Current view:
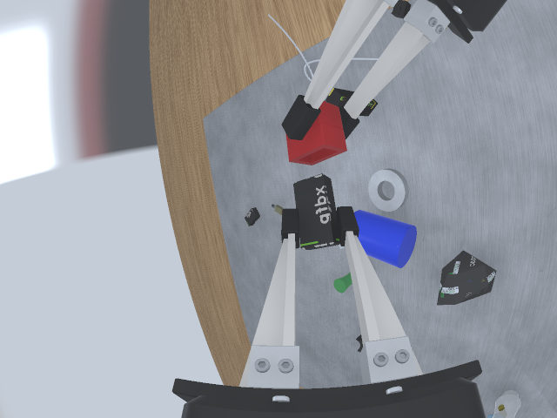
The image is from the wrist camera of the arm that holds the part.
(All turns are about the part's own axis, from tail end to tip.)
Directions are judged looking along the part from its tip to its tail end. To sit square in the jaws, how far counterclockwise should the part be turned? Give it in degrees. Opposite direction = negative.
31
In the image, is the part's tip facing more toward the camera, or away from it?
away
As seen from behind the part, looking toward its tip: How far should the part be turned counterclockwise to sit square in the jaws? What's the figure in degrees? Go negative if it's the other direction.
-31
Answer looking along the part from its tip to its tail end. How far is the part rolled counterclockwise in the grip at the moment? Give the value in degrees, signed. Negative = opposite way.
-31
